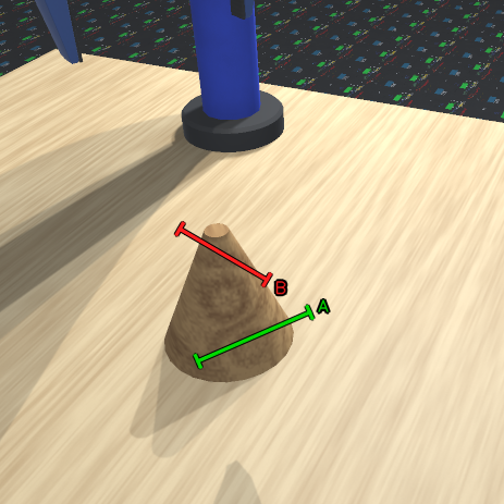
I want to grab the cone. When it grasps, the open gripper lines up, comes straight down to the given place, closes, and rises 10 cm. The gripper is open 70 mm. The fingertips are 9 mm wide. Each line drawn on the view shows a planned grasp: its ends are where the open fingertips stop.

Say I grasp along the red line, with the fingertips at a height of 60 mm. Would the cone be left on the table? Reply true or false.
false
